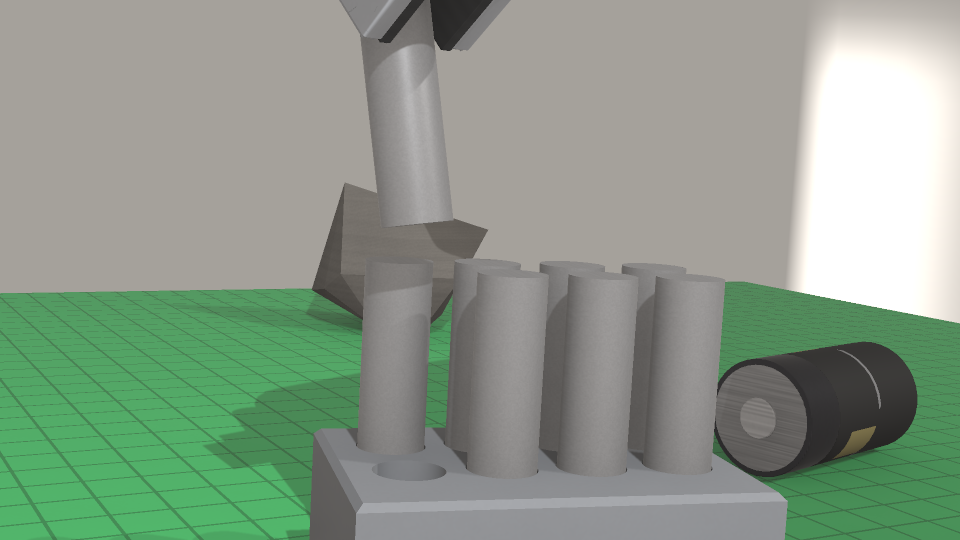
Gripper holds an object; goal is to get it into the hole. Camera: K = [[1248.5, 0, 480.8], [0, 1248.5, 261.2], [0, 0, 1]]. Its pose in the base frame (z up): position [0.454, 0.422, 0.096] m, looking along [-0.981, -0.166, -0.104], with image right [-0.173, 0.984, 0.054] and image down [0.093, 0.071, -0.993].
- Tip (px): (417, 224)
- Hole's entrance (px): (409, 470)
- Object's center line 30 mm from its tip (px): (398, 49)
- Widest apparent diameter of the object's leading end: 73 px
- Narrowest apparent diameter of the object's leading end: 2 px
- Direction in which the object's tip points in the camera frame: [0.11, 0.99, 0.02]
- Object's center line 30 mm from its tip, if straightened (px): (426, 46)
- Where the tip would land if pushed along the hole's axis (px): (405, 468)
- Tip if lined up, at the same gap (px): (421, 225)
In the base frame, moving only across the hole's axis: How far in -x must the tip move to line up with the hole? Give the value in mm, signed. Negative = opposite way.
-1.2
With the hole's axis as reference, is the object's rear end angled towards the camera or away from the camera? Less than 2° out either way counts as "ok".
Away
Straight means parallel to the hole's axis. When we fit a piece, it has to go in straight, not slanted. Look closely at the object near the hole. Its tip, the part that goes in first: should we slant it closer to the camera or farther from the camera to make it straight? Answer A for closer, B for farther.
B
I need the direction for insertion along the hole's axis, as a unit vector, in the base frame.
[0.00, 0.00, -1.00]
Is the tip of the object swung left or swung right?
It's swung right.
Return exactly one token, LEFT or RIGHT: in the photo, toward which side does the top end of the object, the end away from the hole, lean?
LEFT
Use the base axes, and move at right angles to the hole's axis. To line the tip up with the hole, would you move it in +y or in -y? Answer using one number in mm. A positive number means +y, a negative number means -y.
0.9
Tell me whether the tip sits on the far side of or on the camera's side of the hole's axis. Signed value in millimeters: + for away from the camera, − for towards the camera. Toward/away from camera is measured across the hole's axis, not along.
1.3
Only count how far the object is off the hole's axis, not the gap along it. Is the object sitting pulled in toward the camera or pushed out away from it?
Pushed out away from the camera, 1.3 mm.
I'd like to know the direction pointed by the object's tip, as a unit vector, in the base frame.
[0.05, 0.17, -0.98]
